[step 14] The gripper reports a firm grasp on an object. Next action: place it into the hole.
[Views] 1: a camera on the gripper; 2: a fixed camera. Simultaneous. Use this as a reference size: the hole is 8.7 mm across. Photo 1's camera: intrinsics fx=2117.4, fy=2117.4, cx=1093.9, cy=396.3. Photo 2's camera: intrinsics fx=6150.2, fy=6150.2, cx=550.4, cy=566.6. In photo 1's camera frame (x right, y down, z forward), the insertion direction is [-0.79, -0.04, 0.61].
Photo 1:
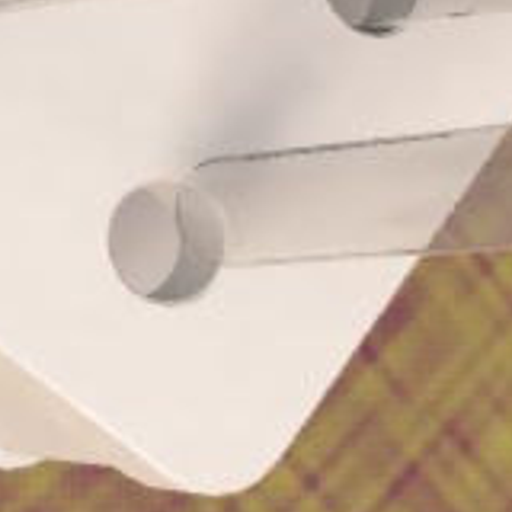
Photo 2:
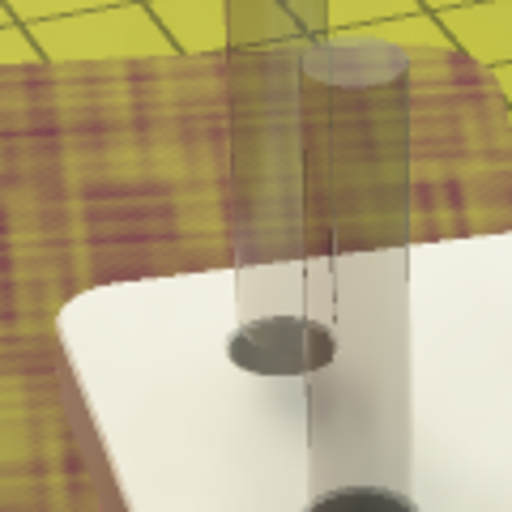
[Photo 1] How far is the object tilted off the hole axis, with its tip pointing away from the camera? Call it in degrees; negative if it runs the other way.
-4
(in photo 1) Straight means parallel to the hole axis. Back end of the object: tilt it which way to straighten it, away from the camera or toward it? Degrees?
Toward the camera, 4°
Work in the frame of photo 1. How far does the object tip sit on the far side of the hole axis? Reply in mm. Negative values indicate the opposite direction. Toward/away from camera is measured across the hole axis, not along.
1.9
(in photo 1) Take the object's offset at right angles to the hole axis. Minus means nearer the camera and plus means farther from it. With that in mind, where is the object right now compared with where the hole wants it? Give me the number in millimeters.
+1.9 mm
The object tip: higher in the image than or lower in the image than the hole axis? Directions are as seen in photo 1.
higher
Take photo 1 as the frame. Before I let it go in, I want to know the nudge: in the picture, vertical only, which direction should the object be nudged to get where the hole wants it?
Down
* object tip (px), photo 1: (221, 213)
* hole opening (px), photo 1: (171, 241)
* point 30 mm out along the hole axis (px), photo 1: (419, 239)
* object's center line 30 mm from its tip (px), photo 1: (505, 186)
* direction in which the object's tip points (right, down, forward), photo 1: [-0.84, 0.01, 0.55]
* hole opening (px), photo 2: (281, 346)
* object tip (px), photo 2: (286, 325)
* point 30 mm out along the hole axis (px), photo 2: (274, 16)
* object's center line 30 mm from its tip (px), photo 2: (276, 9)
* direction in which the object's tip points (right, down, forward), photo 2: [0.00, 0.79, 0.62]
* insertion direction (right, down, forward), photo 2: [-0.01, 0.84, 0.54]
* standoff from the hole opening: 3.5 mm
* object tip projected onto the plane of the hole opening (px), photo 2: (287, 363)
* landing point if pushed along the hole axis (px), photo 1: (194, 214)
